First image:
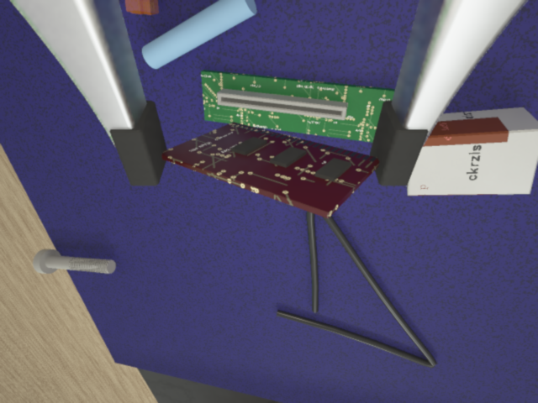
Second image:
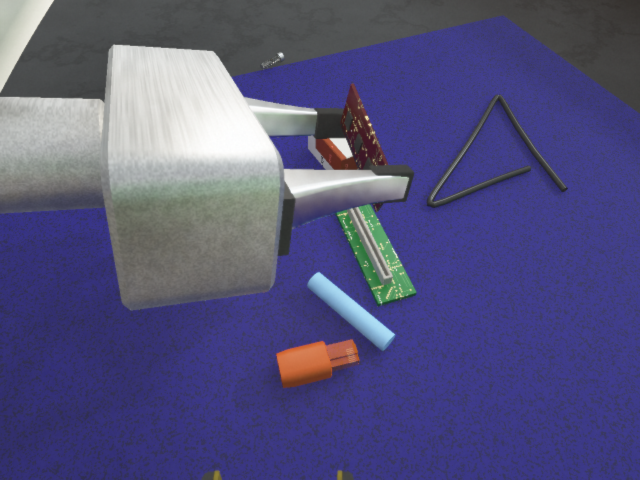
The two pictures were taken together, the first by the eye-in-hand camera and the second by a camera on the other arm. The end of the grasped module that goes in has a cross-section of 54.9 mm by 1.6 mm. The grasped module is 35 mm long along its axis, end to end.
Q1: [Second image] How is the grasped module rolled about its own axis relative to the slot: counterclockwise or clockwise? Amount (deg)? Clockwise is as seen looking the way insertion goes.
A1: counterclockwise, 2°

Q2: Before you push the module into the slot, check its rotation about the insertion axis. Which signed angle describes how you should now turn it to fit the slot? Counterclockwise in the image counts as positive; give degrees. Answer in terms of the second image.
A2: -2°

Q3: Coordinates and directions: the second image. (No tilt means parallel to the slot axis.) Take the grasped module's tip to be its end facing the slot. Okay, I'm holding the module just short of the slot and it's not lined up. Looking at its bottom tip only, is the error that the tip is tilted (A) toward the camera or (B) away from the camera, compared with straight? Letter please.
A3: B

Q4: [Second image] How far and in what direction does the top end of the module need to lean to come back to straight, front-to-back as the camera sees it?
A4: 18° away from the camera

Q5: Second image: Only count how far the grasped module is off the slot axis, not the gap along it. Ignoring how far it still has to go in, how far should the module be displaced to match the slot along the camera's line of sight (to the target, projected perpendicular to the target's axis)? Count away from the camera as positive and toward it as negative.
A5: -13.0 mm

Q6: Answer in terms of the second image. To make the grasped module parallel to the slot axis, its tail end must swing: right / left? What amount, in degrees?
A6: left, 8°

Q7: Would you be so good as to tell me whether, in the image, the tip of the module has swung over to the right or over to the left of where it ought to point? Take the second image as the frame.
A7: It has swung 8° over to the left.

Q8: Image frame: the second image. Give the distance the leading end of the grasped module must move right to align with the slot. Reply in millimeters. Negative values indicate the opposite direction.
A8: 12.7

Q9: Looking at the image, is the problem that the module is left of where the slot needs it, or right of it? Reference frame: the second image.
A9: It's left of it.
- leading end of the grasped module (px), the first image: [299, 140]
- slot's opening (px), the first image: [278, 106]
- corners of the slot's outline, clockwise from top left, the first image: [221, 97], [340, 111], [340, 115], [221, 101]
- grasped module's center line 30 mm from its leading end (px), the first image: [242, 174]
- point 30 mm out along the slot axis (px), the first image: [259, 131]
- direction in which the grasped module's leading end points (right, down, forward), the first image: [0.57, -0.43, 0.71]
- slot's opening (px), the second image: [369, 238]
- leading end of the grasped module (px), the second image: [358, 166]
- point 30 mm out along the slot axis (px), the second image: [375, 205]
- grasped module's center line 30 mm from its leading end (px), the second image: [370, 137]
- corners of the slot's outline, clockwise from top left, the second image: [351, 205], [354, 205], [388, 274], [385, 275]
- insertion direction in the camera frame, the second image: [-0.03, 0.59, 0.81]
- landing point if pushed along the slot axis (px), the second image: [351, 218]
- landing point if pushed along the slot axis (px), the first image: [319, 99]
